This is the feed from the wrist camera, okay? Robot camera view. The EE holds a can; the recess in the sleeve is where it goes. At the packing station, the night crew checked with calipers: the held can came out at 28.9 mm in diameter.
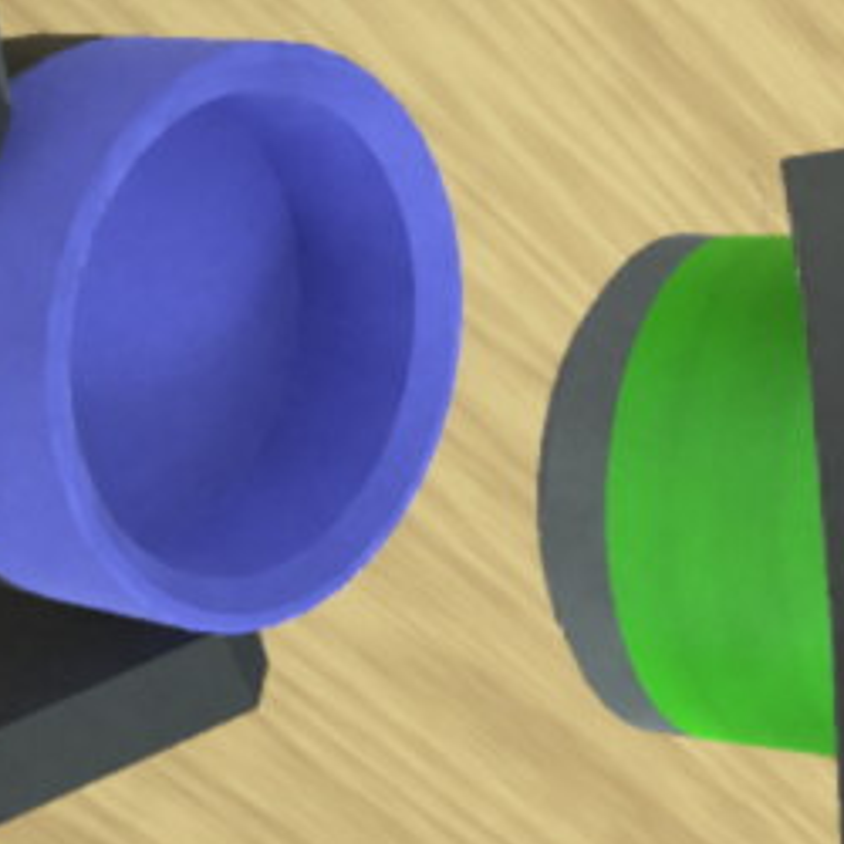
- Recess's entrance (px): (277, 334)
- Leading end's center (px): (650, 476)
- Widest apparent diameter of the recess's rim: 496 px
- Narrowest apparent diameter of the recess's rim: 339 px
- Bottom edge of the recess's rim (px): (237, 583)
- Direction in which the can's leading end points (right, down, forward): [-0.86, 0.04, 0.51]
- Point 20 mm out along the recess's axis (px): (515, 364)
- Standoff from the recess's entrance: 29.0 mm
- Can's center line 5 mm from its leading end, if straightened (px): (720, 487)
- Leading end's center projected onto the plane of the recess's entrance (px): (295, 422)

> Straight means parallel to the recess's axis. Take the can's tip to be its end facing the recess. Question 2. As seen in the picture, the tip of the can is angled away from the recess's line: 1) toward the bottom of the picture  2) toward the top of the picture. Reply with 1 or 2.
1

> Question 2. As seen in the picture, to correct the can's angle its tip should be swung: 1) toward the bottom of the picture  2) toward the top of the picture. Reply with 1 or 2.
2

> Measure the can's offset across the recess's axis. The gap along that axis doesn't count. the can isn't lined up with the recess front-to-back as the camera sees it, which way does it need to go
forward, toward the camera

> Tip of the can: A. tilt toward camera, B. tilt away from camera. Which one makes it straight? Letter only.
B

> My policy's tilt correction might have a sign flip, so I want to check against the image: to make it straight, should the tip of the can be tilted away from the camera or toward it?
The tip should be tilted away from the camera.
